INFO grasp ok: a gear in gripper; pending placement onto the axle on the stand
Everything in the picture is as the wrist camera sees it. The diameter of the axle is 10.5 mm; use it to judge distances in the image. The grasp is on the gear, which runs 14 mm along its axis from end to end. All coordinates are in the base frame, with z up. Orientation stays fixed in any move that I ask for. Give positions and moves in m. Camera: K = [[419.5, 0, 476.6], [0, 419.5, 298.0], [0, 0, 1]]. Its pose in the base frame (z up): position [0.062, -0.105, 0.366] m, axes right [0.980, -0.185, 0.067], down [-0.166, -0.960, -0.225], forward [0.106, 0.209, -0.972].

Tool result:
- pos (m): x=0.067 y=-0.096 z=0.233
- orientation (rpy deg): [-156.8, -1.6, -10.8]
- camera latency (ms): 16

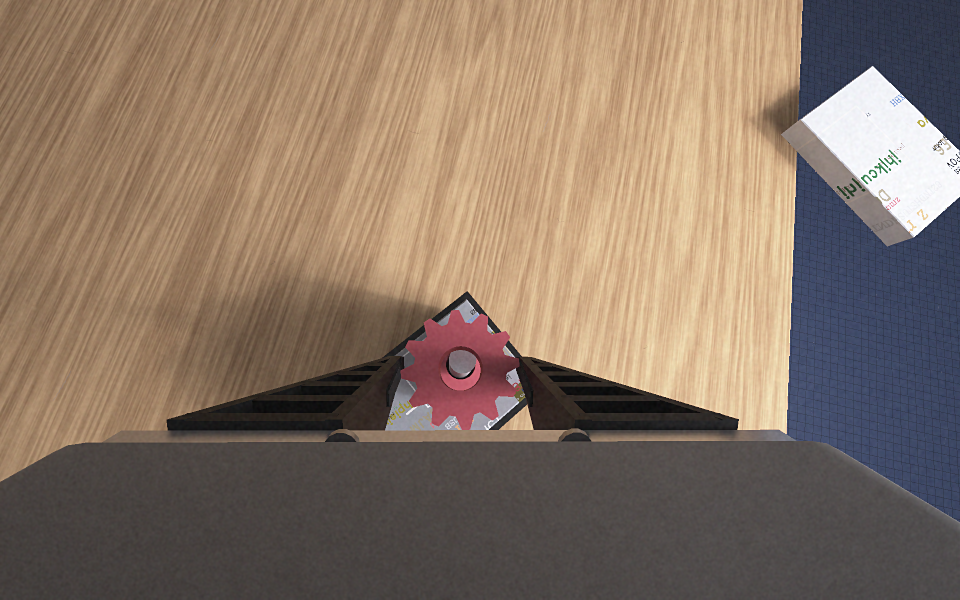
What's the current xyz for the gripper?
x=0.067 y=-0.096 z=0.233
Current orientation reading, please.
[-156.8, -1.6, -10.8]
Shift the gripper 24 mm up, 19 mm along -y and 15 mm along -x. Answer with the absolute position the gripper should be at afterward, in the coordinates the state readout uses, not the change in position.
x=0.052 y=-0.115 z=0.257
